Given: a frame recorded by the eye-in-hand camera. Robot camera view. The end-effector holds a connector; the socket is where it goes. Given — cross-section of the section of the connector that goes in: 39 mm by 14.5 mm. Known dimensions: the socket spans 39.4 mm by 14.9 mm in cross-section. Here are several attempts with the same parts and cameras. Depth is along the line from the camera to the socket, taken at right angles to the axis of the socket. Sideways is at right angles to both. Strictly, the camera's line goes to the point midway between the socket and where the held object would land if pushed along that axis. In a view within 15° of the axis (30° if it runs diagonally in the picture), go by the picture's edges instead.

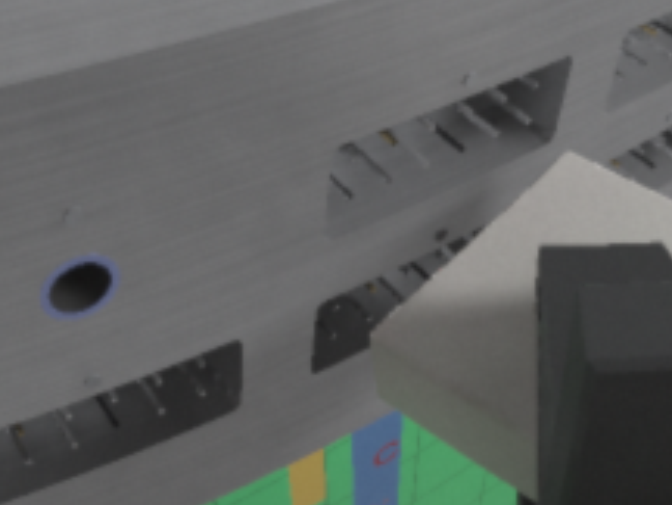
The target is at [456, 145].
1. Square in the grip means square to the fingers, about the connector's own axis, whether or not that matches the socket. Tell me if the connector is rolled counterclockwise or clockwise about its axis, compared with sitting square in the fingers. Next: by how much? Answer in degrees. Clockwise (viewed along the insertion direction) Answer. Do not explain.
4° counterclockwise

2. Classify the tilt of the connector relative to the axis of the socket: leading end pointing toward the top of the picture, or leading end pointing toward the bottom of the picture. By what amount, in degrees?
10° down

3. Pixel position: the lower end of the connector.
[478, 271]

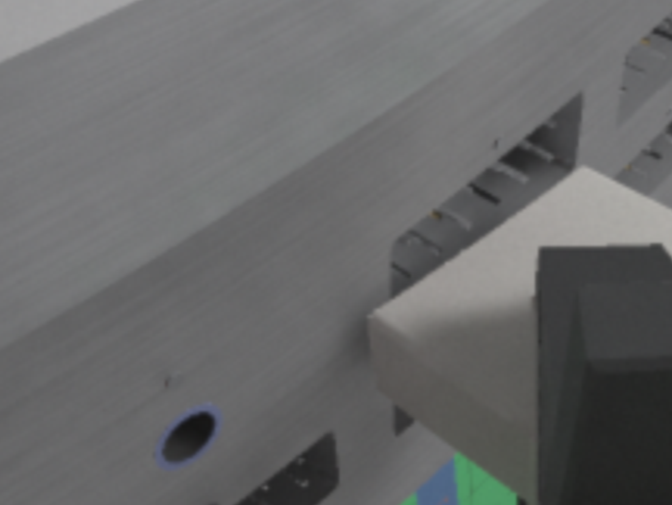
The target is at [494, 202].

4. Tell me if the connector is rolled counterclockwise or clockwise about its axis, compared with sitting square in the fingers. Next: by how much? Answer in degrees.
0°

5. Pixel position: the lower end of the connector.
[486, 275]

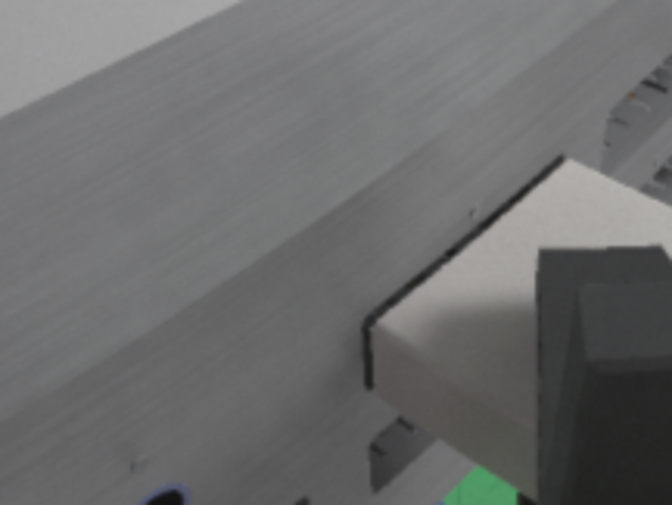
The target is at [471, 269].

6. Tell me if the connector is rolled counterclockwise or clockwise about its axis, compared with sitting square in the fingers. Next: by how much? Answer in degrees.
0°

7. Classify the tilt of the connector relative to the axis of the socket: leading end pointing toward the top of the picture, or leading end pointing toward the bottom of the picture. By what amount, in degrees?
0°

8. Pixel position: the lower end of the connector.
[478, 273]

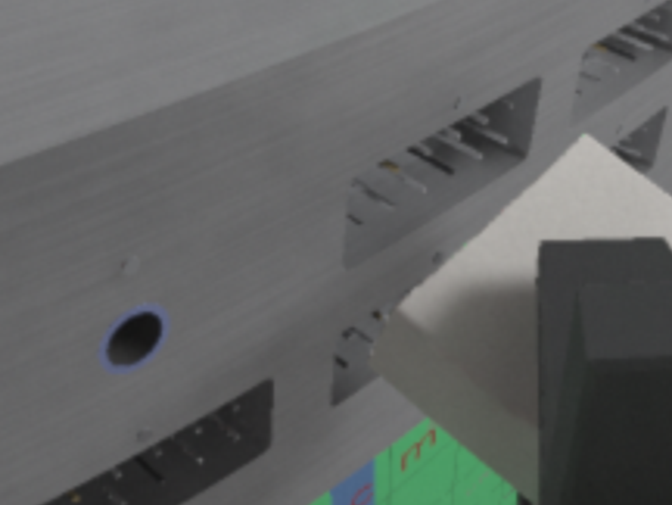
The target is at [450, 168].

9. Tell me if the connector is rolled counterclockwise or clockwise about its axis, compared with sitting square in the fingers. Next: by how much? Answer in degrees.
0°

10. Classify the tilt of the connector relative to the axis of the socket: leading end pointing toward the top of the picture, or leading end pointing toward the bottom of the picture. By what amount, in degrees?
10° up

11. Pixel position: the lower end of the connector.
[482, 244]

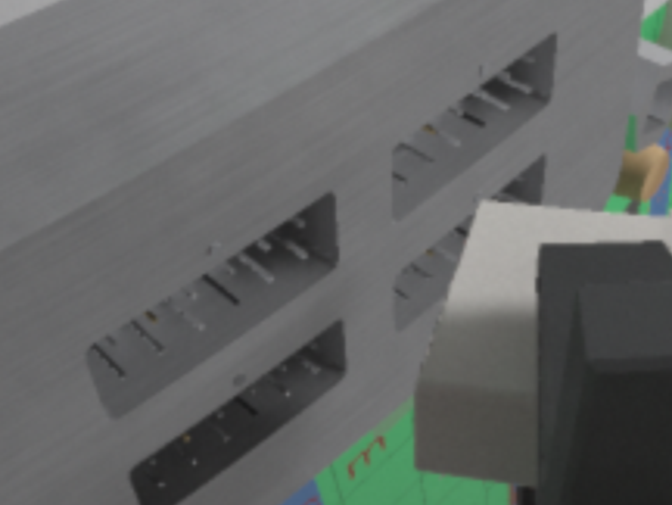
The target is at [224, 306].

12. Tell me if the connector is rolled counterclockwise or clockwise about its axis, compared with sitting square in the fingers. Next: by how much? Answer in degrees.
11° clockwise

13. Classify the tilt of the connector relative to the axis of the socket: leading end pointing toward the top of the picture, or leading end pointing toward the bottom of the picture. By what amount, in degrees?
25° down

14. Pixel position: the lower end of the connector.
[450, 324]

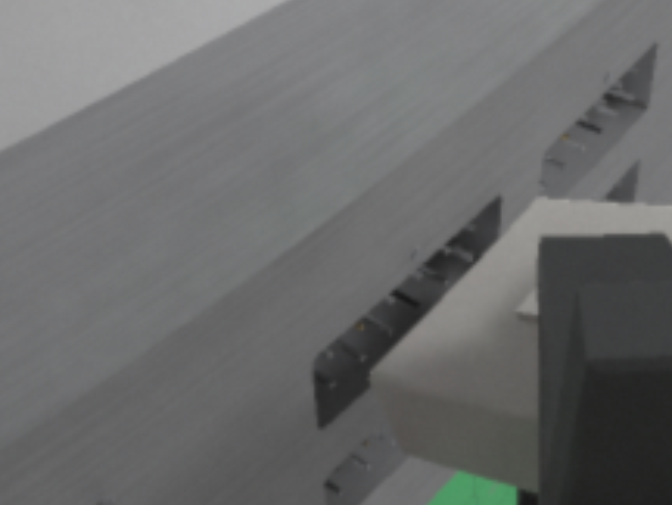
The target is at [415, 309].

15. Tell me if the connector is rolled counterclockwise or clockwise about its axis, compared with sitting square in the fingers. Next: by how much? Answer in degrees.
0°

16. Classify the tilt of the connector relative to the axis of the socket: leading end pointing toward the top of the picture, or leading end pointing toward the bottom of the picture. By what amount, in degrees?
13° down

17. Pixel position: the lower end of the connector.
[477, 320]

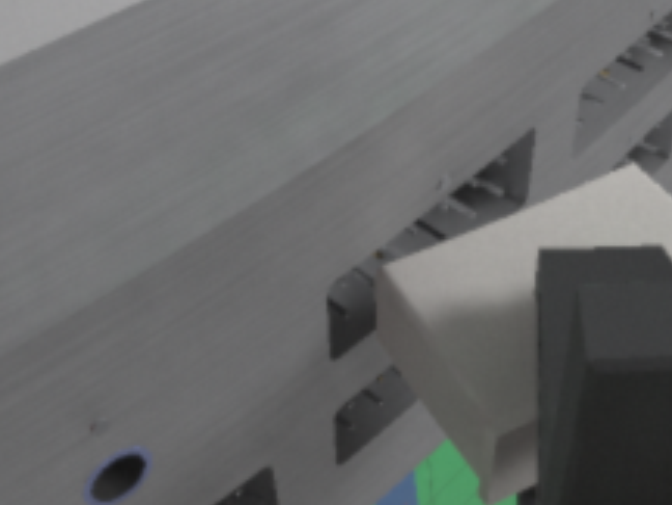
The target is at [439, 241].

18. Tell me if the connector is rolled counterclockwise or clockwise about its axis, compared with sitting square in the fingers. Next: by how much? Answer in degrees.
0°

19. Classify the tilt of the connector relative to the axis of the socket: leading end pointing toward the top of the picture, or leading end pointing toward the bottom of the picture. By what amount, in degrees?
15° up

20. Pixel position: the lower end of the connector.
[510, 251]

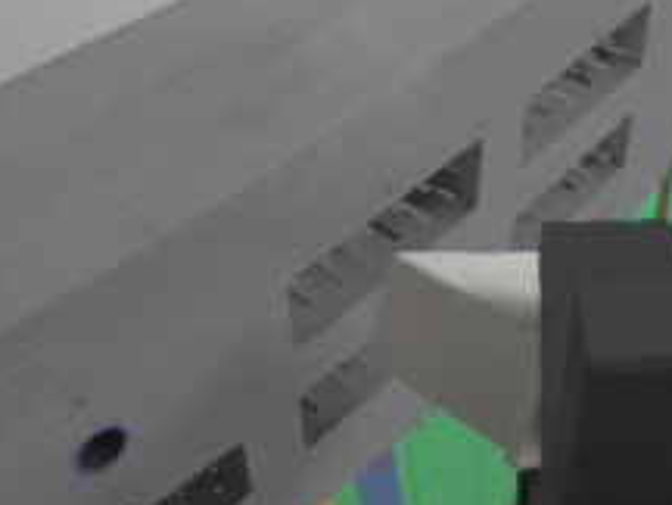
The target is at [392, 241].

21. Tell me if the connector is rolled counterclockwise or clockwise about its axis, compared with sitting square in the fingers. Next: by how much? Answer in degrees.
30° clockwise

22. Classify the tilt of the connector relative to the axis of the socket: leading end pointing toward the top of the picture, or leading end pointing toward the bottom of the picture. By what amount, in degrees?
2° down

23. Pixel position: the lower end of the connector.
[491, 302]
